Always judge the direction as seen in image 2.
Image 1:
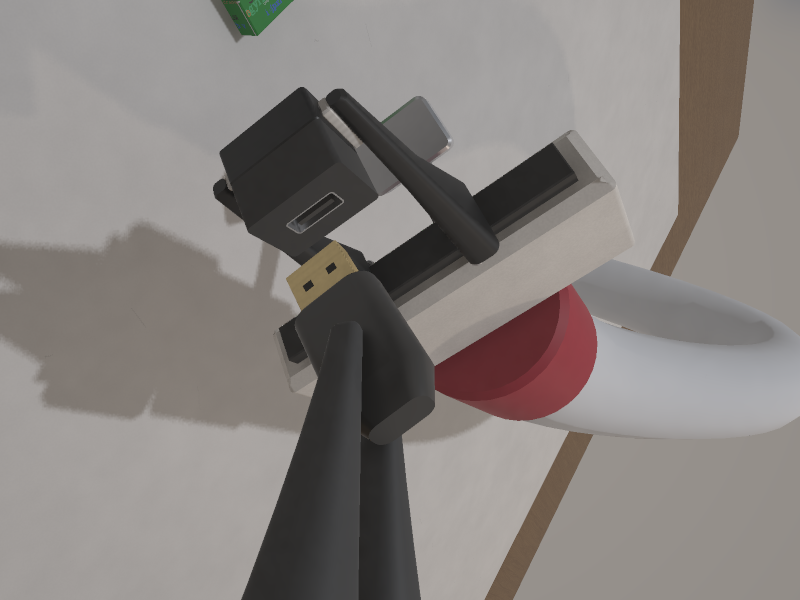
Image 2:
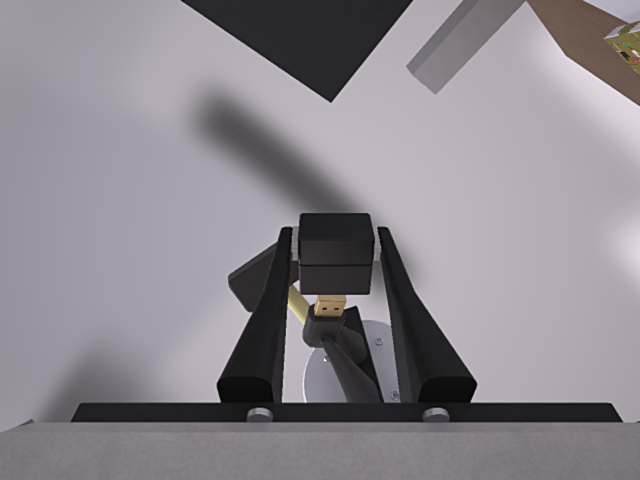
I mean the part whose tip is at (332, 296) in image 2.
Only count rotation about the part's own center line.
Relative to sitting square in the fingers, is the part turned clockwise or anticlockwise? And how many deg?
5° clockwise

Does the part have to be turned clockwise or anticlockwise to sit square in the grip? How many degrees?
5° anticlockwise

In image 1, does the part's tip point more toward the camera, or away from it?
away

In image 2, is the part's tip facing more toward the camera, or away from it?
toward
